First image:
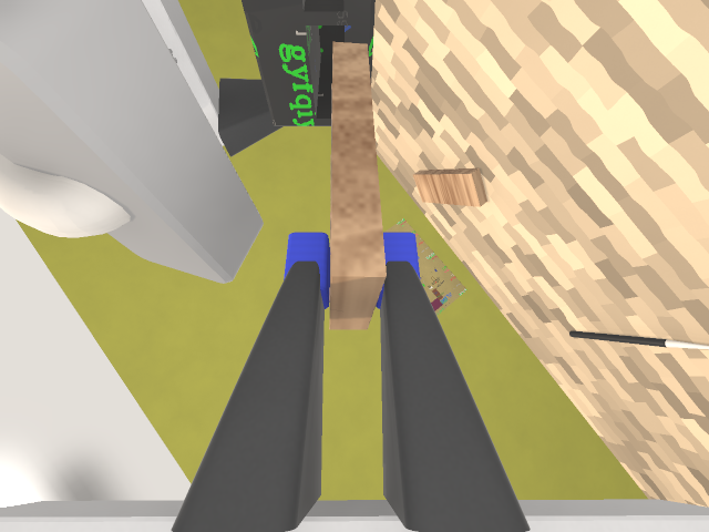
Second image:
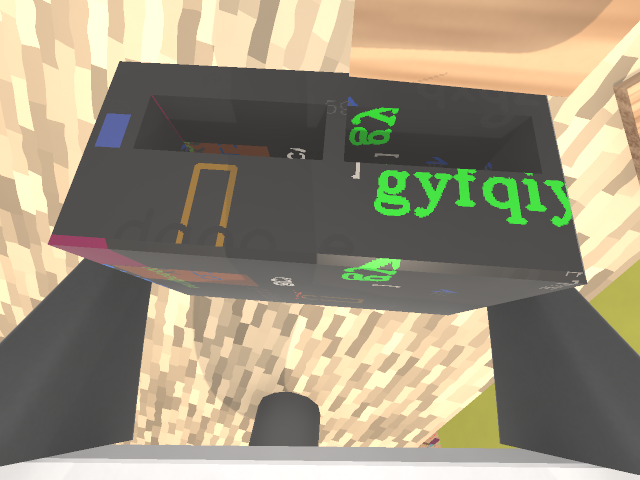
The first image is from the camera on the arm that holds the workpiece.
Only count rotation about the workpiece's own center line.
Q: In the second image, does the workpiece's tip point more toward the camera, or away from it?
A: away
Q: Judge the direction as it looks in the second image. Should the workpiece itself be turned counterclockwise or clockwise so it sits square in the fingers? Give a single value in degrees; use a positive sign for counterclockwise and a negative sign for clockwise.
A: 4
